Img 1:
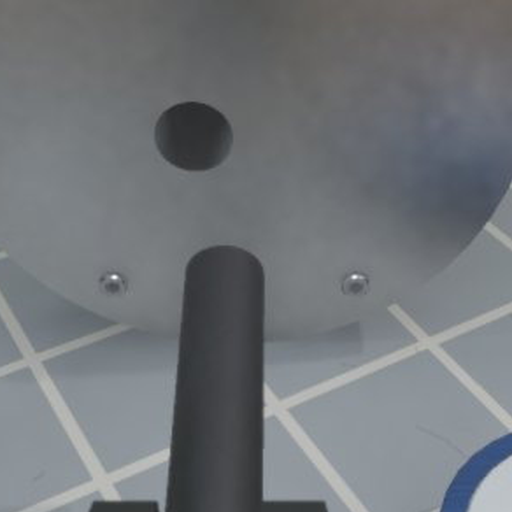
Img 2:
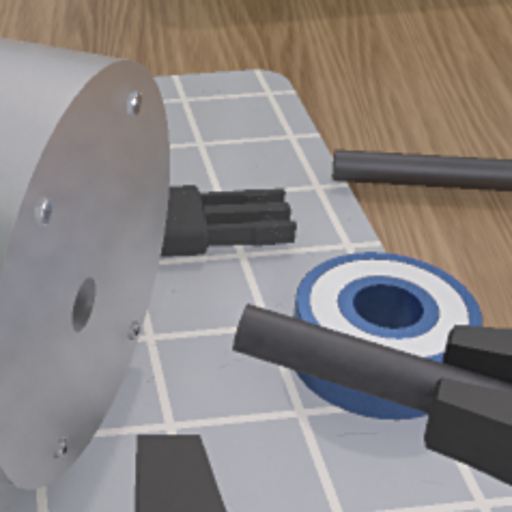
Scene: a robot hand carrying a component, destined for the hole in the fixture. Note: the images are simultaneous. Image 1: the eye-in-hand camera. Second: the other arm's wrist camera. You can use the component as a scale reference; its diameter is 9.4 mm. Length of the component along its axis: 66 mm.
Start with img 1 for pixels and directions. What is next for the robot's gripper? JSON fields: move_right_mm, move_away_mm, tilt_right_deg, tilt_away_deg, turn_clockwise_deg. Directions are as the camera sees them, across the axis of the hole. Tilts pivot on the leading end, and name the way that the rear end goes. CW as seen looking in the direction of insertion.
{"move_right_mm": -5.5, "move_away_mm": 0.3, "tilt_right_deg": -1, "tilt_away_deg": -4, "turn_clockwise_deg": 0}
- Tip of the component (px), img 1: [225, 275]
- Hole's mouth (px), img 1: [193, 137]
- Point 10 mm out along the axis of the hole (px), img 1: [189, 177]
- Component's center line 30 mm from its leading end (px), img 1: [215, 485]
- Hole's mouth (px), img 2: [84, 304]
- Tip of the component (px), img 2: [240, 327]
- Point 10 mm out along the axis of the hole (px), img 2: [131, 317]
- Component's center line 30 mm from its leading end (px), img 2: [399, 377]
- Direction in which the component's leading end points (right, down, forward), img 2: [-0.92, -0.29, 0.27]
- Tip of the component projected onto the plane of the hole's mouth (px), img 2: [95, 289]
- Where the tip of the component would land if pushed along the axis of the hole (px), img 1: [232, 139]

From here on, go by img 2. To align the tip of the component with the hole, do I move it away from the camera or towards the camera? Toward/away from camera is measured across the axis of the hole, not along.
Towards

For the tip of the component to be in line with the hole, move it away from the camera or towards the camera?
Towards
